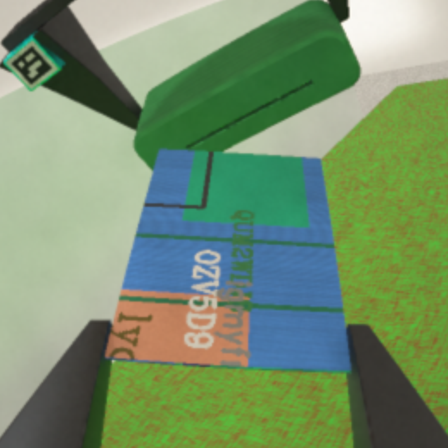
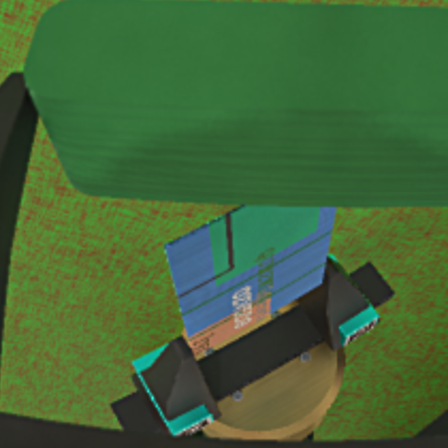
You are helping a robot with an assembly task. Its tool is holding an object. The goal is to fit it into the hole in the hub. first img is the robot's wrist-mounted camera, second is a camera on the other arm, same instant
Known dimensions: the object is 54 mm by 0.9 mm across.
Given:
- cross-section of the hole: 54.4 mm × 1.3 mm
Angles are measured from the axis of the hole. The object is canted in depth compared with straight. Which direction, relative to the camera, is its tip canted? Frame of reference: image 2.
Away from the camera
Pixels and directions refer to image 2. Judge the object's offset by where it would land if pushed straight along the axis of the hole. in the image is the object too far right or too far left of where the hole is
too far left
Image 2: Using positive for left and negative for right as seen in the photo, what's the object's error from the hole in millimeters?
+3.0 mm
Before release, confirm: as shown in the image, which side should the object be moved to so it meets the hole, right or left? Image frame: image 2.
Right
